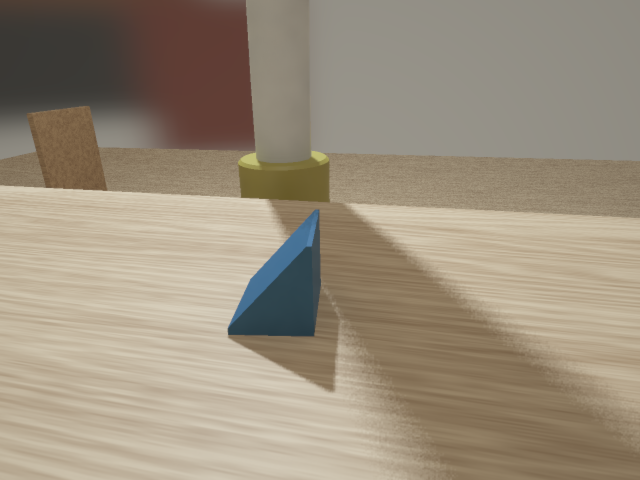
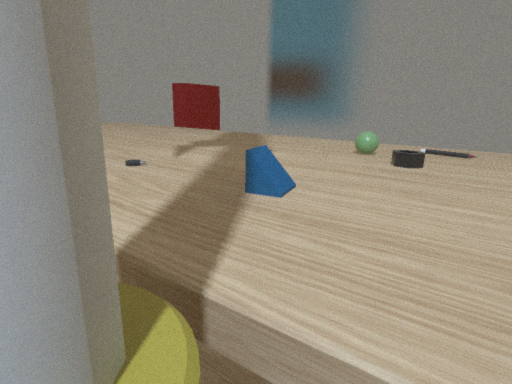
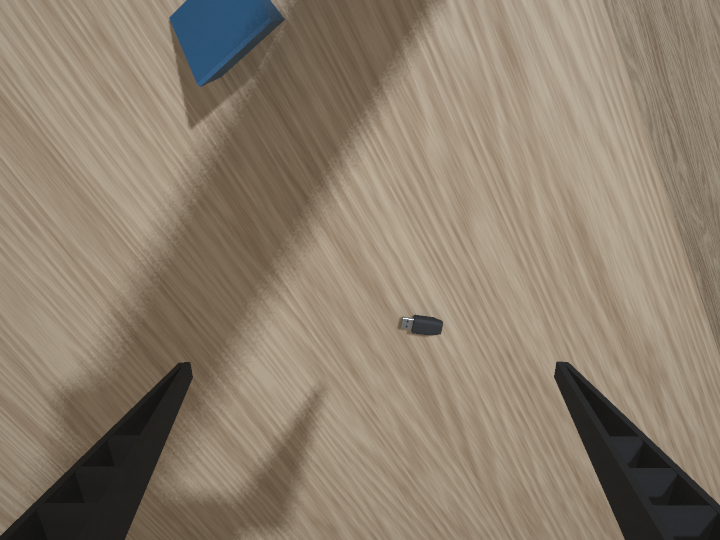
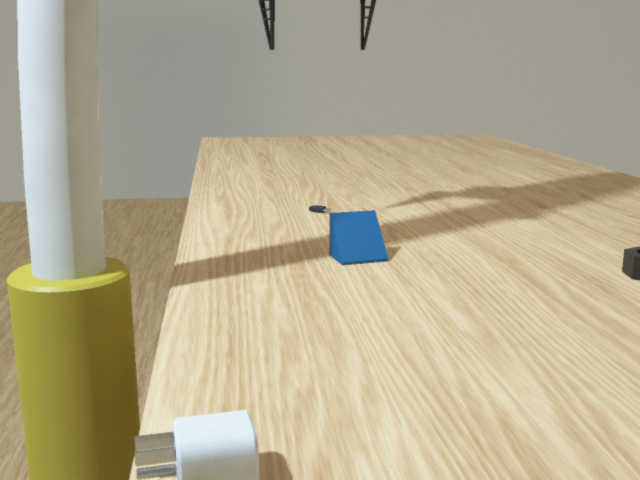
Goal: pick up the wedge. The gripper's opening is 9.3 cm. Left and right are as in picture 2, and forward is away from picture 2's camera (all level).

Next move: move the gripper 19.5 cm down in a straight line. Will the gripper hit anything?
Yes.
